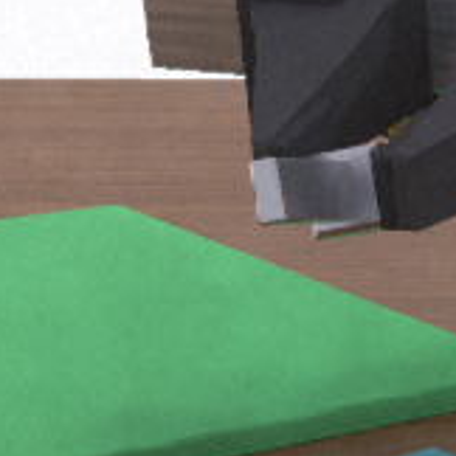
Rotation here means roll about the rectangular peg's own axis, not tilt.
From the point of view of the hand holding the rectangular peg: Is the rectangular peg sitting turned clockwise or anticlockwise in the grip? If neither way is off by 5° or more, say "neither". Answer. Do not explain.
clockwise

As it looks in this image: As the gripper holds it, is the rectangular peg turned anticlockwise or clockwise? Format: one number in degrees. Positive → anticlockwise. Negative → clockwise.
+16

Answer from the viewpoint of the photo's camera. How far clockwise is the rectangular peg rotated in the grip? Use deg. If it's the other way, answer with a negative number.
-16
